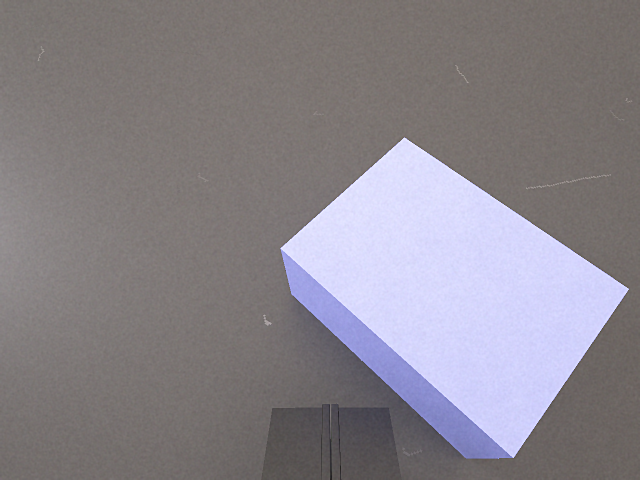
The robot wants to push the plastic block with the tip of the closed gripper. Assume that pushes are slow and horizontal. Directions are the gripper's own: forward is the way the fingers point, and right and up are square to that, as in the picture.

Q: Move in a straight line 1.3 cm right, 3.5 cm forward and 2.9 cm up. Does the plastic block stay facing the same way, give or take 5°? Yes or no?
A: No
